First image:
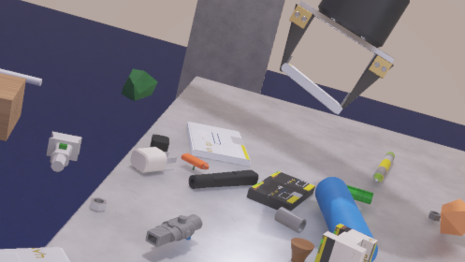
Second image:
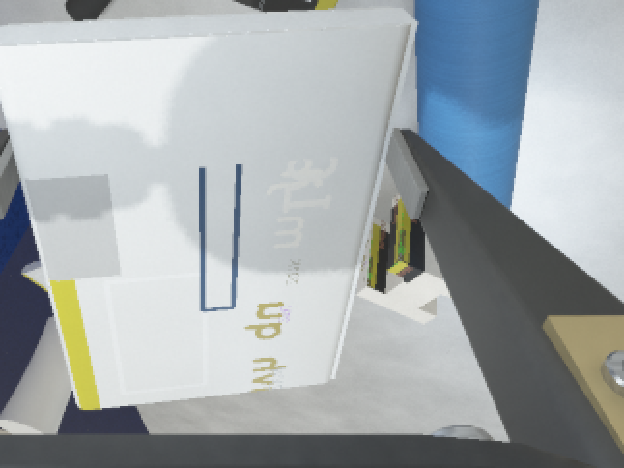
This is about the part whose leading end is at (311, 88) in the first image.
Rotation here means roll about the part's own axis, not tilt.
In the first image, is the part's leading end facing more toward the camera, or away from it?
toward

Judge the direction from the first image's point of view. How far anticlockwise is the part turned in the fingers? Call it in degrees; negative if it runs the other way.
-7
